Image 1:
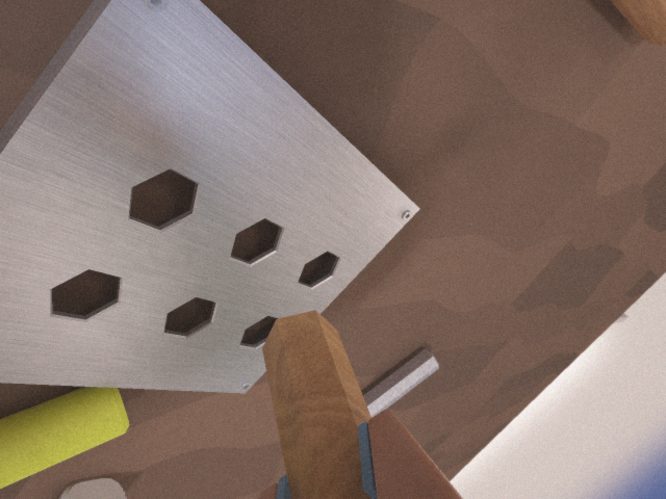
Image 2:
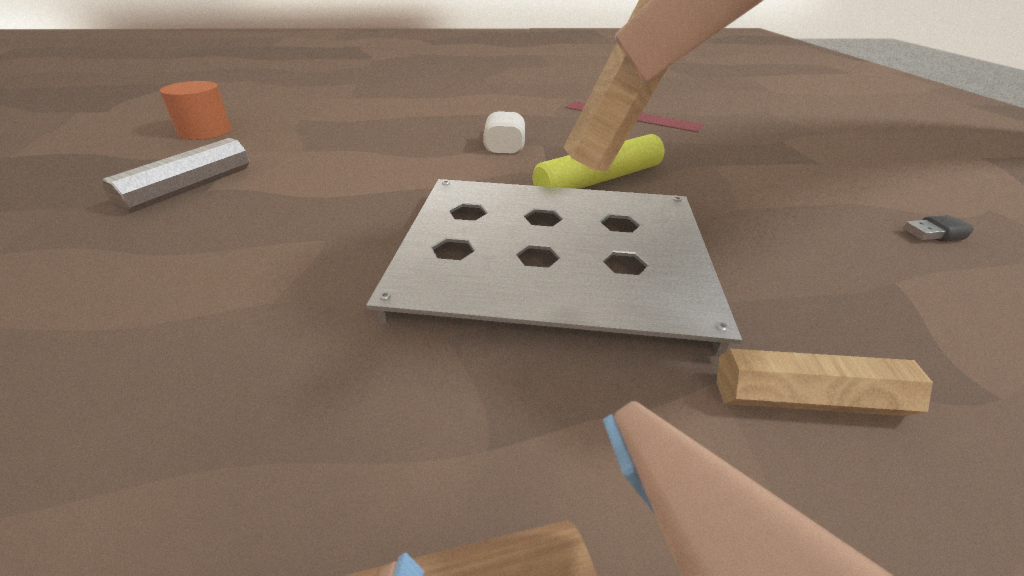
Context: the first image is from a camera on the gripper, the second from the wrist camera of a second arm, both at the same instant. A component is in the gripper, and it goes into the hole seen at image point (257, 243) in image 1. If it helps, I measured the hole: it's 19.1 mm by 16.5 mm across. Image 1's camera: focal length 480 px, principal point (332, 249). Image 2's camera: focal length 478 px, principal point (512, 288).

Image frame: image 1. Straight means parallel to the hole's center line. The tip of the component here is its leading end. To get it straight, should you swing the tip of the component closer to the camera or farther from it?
closer
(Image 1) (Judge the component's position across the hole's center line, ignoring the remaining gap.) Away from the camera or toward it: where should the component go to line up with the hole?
Away from it
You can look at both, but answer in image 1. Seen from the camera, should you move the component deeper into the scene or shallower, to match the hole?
Deeper
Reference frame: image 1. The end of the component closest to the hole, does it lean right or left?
It leans right.
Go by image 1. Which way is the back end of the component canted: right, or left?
It's canted left.
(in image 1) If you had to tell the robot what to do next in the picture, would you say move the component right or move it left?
I'd say move it right.
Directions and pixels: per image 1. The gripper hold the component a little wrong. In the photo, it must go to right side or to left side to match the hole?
Right side
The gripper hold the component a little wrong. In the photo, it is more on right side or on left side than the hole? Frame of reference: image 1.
Left side
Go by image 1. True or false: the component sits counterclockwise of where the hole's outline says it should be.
False.
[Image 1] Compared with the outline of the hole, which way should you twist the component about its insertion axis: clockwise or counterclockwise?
Twist it counterclockwise.
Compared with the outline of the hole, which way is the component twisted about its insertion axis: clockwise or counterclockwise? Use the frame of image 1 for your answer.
It's twisted clockwise.
